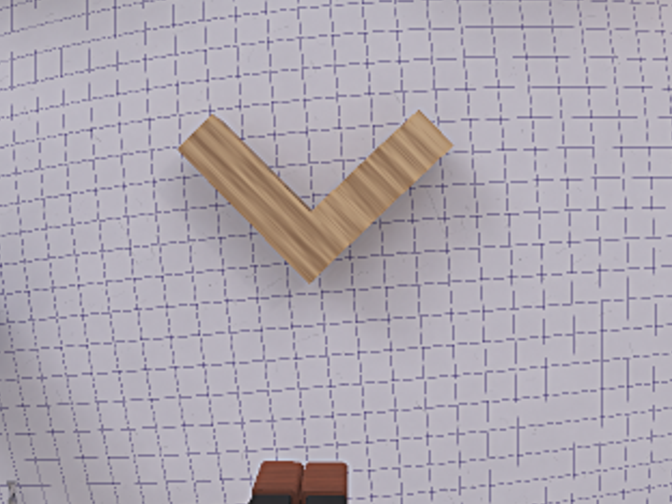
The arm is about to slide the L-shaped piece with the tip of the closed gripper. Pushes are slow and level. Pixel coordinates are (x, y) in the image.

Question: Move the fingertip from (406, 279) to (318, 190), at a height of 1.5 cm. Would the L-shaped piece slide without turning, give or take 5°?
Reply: Yes.
